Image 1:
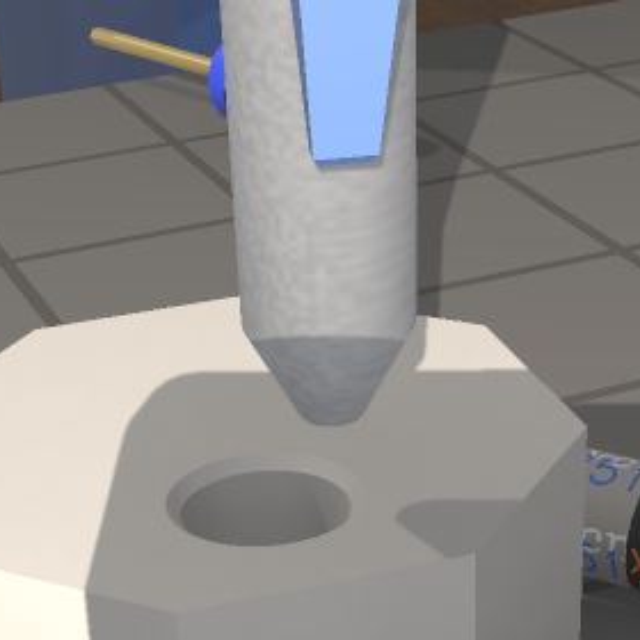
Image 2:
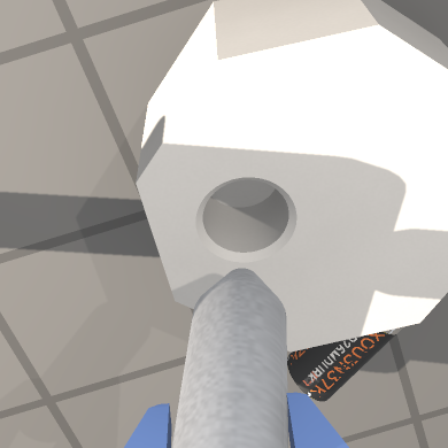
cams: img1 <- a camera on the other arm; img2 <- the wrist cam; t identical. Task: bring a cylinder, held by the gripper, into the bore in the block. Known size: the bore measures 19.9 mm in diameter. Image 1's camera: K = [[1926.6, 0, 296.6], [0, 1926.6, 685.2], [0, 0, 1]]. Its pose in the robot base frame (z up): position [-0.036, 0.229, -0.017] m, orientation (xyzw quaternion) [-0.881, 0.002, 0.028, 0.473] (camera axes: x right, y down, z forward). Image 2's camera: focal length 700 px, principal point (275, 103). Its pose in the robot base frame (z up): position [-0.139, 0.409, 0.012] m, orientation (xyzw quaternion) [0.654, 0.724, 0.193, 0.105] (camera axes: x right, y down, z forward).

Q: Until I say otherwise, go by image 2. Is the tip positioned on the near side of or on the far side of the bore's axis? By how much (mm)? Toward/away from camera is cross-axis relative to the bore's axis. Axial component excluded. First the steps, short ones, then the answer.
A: Image 2: tip at (242, 282), bore at (246, 221)
Image 1: tip at (331, 408), bore at (264, 497)
Let g be the gap along the axis, d the offset away from image 2's camera, and s the offset to the right in image 2
s ≈ -2.3 mm
In image 2 it looks 12.9 mm out along the axis: 0.56 g + 0.83 d + 0.01 s = 12.9
In image 1 it looks 9.4 mm out along the axis: 0.88 g + 0.06 d + 0.46 s = 9.4
Solving: g = 11.3 mm, d = 7.9 mm
So: 7.9 mm to the far side
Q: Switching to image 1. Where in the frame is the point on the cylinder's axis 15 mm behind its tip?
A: (327, 287)
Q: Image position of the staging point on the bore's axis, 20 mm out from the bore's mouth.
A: (253, 336)
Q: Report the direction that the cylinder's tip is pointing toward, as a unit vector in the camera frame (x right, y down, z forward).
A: [0.04, 0.77, 0.63]
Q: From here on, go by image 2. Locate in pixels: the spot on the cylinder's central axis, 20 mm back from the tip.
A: (237, 349)
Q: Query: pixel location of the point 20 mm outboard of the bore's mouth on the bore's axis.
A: (252, 277)
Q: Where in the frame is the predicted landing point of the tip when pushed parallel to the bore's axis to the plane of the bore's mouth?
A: (239, 250)
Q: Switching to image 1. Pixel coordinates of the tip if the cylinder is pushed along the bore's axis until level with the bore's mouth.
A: (335, 498)
